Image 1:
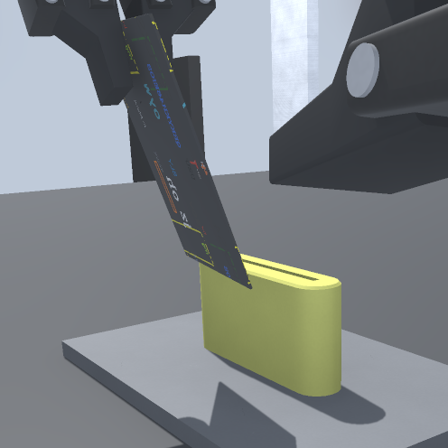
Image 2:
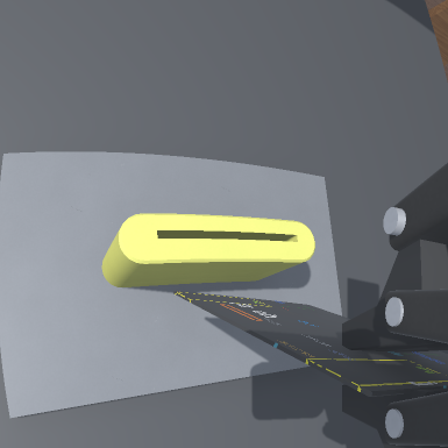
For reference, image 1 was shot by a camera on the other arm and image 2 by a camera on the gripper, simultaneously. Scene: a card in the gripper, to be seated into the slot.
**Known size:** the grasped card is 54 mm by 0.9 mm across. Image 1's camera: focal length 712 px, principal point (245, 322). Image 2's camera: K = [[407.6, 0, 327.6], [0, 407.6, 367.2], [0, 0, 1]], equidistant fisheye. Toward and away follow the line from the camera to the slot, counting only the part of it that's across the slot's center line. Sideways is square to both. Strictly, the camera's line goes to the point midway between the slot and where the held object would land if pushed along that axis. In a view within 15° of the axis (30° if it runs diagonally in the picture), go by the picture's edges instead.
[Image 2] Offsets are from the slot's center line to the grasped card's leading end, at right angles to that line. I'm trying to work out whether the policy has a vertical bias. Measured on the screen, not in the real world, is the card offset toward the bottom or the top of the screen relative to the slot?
Bottom

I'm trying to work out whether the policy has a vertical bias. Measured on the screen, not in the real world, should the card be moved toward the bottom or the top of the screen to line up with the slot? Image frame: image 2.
Top

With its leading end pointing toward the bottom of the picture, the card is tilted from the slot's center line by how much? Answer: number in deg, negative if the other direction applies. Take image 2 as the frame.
-18

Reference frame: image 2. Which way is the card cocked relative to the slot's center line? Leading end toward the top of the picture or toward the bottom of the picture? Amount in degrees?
18° up

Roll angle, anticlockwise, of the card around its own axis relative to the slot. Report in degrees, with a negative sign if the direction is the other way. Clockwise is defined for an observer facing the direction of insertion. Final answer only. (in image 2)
-8

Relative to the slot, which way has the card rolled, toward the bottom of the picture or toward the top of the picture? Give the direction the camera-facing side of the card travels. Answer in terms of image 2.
Up
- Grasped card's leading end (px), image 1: (216, 270)
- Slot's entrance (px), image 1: (268, 267)
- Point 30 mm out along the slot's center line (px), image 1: (266, 185)
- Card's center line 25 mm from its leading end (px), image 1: (191, 206)
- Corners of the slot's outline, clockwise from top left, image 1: (224, 256), (230, 255), (319, 279), (313, 280)
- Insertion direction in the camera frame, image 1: [0.04, 0.96, 0.29]
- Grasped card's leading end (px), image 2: (247, 299)
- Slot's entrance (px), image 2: (233, 235)
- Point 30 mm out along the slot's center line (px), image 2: (278, 206)
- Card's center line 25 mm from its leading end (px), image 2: (287, 314)
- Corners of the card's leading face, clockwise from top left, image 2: (177, 291), (305, 304), (305, 306), (177, 293)
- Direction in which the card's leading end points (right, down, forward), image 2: [-0.63, -0.32, 0.71]
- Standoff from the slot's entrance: 0.003 m
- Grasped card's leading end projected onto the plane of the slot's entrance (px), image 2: (243, 300)
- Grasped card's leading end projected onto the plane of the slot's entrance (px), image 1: (216, 277)
